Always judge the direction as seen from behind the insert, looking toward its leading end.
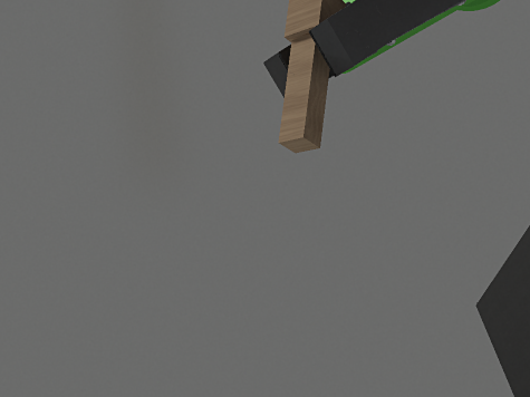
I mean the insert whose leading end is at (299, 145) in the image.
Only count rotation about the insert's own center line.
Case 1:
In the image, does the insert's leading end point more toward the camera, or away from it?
Toward
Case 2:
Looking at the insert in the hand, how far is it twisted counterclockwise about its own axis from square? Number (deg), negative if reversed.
16
